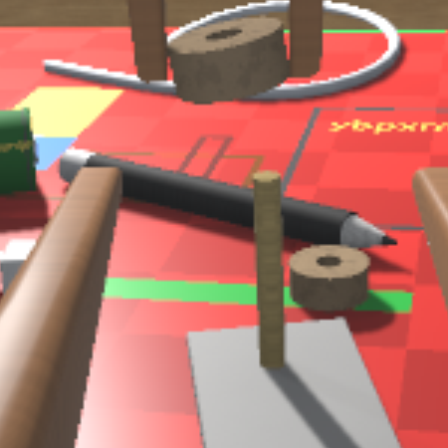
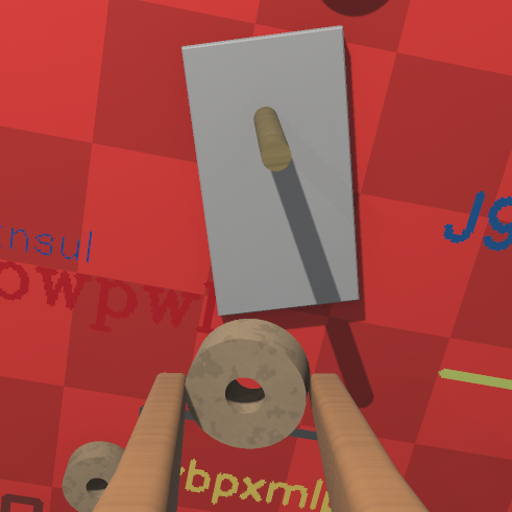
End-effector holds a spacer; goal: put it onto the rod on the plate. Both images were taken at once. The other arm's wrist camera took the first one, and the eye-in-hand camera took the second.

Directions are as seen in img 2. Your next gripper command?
Swing the spacer's rear end 9 deg to the right, pivoting on its leading end. Move the spacer 12.2 mm to the right and 37.4 mm nearer to the camera. Then guide it straight on.
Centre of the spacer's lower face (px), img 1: (234, 84)
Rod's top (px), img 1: (266, 175)
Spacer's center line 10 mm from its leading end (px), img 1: (224, 39)
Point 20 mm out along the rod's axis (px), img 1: (263, 100)
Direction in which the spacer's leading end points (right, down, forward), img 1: [0.20, 0.93, 0.31]
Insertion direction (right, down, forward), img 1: [0.04, 0.95, 0.32]
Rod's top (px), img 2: (276, 156)
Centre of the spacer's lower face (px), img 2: (252, 371)
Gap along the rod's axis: 35.2 mm
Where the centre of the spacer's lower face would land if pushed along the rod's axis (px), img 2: (247, 311)
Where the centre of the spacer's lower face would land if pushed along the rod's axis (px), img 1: (240, 236)
